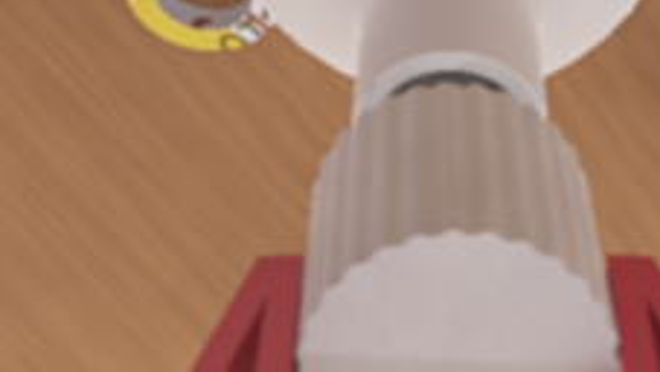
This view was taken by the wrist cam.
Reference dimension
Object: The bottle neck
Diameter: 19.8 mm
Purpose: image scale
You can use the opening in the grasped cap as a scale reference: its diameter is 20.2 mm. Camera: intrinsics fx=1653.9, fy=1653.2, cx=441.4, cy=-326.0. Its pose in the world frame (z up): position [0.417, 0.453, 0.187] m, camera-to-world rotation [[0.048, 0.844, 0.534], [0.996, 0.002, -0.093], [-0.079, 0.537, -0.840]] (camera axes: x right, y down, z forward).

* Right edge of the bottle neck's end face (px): (548, 136)
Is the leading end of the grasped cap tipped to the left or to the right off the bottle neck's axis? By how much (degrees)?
Left, 1.3°
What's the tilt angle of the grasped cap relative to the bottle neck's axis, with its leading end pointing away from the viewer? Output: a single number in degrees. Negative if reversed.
7.3
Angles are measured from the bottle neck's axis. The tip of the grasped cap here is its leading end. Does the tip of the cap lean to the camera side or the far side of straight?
It leans to the far side, by 7.3°.
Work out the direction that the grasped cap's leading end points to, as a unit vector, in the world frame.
[0.31, -0.11, -0.94]
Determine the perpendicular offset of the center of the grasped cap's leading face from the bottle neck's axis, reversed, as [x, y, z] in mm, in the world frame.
[0.0, 0.0, 0.0]
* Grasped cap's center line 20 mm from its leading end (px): (456, 343)
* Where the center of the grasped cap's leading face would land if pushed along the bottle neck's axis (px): (450, 137)
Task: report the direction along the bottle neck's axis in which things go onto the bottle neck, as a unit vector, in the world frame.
[0.19, -0.09, -0.98]
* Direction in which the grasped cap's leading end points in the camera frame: [-0.02, -0.24, 0.97]
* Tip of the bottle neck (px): (450, 137)
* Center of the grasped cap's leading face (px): (450, 208)
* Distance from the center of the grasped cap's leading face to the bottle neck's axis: 0.0 mm
